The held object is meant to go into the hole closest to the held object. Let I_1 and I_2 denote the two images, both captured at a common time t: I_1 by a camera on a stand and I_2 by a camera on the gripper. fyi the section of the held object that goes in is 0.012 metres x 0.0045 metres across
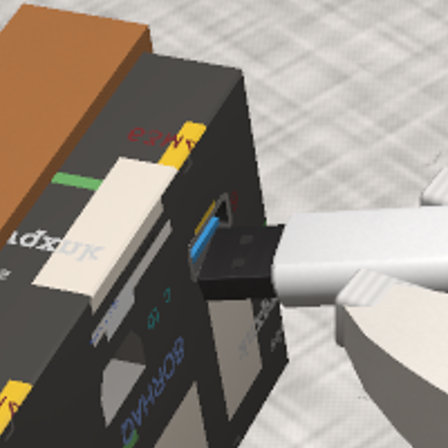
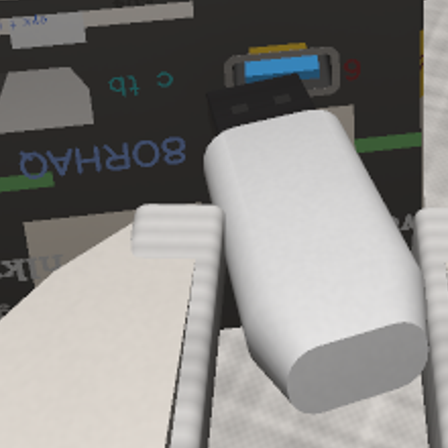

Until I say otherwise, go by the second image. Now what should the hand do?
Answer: Swing the held object's back end 10 deg left and 8 deg to the far side, pivoting on its leading end. Move the held object 3.9 mm right and 1.8 mm to the near side. Then slide it straight in.
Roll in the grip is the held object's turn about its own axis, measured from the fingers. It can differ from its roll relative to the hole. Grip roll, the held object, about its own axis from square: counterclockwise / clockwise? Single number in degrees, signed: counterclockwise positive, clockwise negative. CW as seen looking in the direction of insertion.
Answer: 6
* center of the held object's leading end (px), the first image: (210, 264)
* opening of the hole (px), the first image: (210, 237)
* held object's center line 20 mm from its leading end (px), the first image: (338, 257)
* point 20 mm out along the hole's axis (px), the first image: (334, 260)
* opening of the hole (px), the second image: (282, 75)
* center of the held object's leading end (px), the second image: (253, 97)
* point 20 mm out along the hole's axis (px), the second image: (294, 192)
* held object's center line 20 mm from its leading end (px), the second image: (290, 191)
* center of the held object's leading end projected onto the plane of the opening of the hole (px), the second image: (253, 90)
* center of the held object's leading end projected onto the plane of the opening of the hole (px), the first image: (201, 262)
